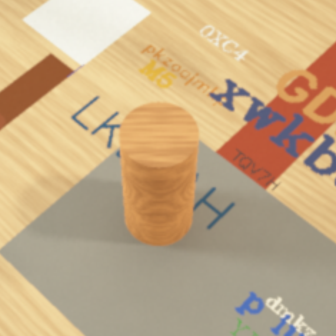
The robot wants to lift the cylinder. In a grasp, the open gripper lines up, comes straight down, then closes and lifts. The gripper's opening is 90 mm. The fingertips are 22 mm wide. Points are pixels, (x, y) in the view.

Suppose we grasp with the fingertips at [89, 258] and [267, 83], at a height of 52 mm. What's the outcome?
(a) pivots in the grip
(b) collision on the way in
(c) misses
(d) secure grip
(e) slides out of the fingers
d
